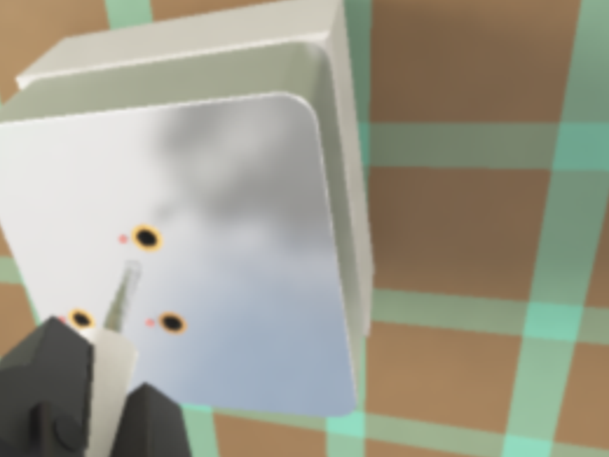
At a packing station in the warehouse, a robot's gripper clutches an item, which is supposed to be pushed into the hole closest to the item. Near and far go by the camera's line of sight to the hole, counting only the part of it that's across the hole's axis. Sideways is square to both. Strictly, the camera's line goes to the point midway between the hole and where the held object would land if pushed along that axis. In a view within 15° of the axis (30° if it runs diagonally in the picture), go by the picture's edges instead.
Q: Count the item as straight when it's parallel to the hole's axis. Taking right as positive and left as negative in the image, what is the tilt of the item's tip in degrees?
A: -8.0°

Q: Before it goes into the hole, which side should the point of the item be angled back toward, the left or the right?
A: It should be angled back toward the right.

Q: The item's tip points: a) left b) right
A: a

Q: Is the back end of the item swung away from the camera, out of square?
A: Yes
